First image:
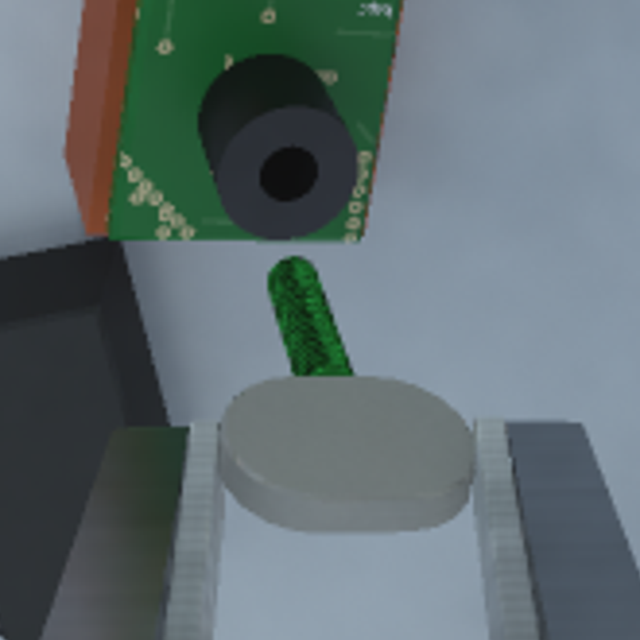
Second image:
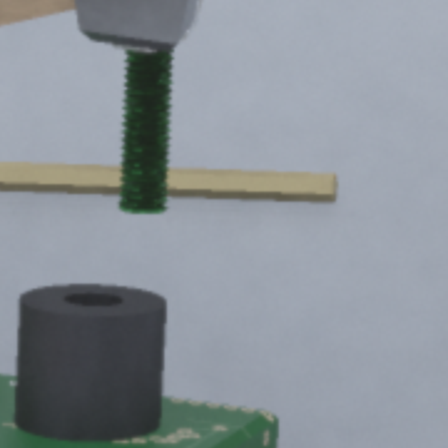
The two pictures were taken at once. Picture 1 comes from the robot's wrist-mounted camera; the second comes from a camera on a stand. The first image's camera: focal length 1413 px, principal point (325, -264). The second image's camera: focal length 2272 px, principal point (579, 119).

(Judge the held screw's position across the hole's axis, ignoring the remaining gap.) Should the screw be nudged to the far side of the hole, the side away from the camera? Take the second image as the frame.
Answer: Yes
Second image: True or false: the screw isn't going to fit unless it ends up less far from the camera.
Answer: False
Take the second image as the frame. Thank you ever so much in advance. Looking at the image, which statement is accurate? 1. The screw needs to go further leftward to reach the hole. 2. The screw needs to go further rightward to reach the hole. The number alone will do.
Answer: 1
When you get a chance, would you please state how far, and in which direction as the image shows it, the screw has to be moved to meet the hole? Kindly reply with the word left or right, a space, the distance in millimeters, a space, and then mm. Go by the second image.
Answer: left 4.4 mm
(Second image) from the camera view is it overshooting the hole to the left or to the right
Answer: to the right
